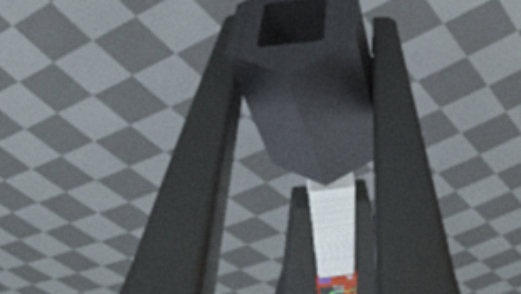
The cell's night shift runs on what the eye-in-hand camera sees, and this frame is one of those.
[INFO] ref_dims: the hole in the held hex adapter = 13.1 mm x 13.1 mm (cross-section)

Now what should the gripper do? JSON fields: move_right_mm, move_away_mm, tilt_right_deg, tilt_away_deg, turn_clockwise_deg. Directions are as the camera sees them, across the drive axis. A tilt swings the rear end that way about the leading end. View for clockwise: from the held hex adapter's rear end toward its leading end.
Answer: {"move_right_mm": -0.3, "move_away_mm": 11.9, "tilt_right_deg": 10, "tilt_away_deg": -5, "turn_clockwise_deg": -9}

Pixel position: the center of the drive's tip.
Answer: [329, 170]

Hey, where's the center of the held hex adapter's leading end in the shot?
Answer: [328, 135]

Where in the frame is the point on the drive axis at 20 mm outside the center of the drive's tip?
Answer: [327, 130]

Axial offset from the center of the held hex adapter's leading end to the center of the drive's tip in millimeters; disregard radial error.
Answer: 35 mm

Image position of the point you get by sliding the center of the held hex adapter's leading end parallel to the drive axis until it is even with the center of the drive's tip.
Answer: [332, 206]

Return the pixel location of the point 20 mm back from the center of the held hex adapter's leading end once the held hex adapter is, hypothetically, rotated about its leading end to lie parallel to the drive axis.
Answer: [326, 81]

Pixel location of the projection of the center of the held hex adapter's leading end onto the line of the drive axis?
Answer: [325, 95]

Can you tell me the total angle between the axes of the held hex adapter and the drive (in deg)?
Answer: 11

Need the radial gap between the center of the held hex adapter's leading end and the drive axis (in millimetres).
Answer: 12
